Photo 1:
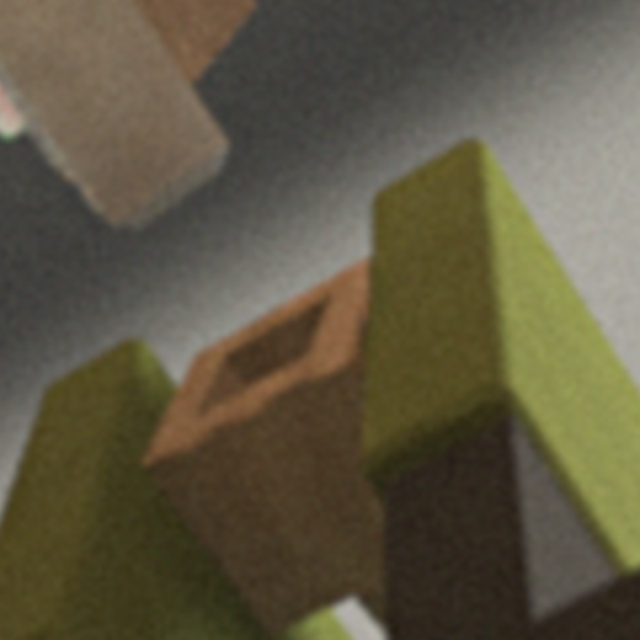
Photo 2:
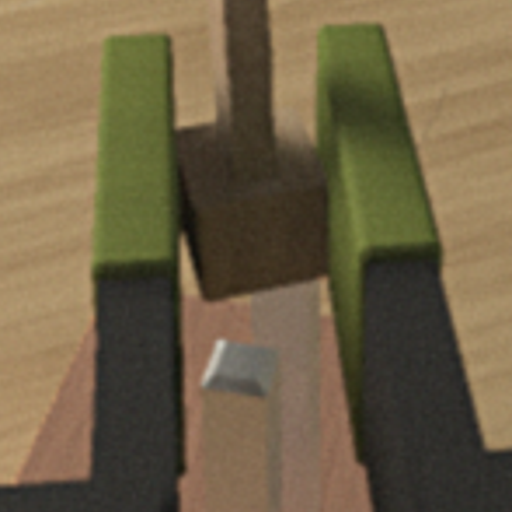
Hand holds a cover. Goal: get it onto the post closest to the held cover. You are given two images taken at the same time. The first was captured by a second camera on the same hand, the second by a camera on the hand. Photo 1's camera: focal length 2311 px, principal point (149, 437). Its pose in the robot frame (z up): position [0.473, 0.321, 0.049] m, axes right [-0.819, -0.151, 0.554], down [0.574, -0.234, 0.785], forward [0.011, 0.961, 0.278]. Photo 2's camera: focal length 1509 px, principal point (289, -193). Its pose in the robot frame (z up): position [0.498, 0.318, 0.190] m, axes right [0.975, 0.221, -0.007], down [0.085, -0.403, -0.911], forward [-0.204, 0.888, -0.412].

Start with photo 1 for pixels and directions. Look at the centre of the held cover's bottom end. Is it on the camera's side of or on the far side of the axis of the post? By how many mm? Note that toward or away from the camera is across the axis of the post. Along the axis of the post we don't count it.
Far side, 4.5 mm

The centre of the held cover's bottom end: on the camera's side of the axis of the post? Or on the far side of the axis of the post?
Far side

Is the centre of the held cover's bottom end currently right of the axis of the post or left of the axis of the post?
Left

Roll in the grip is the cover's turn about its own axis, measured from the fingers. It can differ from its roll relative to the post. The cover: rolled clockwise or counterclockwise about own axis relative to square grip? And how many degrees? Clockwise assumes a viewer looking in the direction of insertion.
Counterclockwise, 9.4°

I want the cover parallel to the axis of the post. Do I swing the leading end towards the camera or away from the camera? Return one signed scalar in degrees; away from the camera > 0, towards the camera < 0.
0.0

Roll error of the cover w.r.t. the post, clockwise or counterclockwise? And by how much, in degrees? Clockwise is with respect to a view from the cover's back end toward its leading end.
Counterclockwise, 27.1°
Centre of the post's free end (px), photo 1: (171, 193)
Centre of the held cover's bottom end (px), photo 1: (264, 354)
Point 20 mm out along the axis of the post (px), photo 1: (381, 505)
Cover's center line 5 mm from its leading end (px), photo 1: (317, 426)
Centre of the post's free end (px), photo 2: (241, 360)
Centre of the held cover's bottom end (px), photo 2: (253, 249)
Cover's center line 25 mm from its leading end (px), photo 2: (239, 44)
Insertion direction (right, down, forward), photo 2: [0.01, 0.91, 0.41]
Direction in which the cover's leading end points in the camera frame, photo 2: [0.04, 0.91, 0.41]
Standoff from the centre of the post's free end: 10.9 mm
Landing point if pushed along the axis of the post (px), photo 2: (255, 330)
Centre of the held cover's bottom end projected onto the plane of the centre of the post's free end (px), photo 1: (150, 186)

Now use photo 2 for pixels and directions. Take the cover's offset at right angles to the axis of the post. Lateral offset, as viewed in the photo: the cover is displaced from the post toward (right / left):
Right
